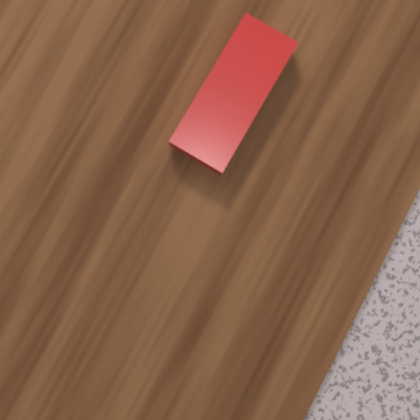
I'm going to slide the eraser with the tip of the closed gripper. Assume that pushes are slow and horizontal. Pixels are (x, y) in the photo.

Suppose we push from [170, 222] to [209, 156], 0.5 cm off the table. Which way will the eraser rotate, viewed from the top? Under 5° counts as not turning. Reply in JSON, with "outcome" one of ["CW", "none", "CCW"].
{"outcome": "none"}
